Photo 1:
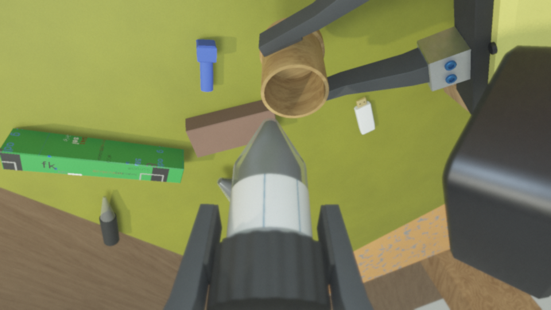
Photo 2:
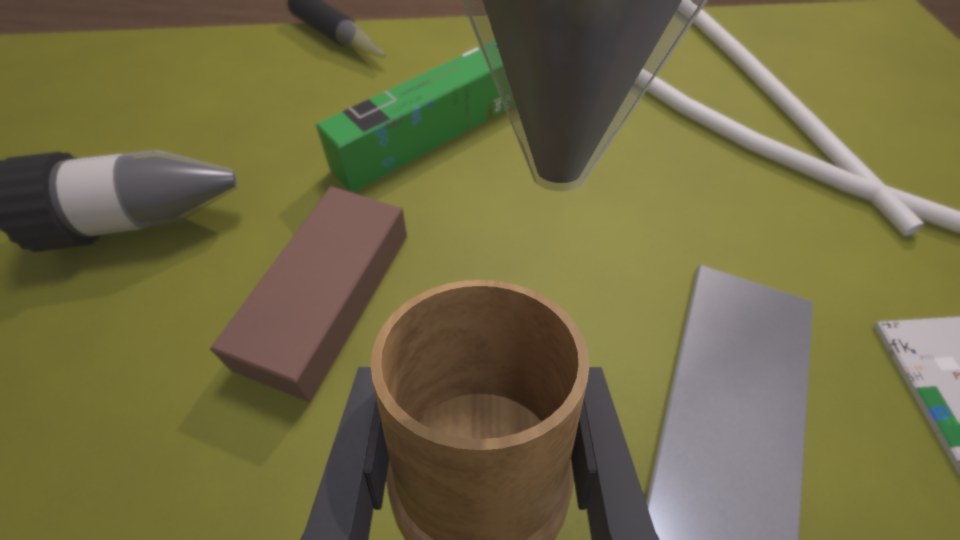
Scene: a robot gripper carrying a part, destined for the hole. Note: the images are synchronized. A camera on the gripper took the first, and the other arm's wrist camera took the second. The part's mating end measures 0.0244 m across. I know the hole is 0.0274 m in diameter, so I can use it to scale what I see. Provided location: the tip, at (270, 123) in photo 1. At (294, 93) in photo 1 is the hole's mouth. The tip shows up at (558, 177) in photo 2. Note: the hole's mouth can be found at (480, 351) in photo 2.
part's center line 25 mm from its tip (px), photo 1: (269, 178)
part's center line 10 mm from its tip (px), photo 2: (567, 96)
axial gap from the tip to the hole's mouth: 2.3 cm
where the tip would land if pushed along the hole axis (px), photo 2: (542, 314)
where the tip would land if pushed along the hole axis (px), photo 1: (270, 84)
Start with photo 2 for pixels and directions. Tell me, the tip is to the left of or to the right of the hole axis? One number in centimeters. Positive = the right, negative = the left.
0.9
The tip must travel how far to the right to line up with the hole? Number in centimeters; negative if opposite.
-0.9
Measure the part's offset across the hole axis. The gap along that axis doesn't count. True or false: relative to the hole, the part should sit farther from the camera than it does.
False
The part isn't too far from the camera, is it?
Yes, it is.
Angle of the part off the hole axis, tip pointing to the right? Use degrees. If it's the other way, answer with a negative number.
0
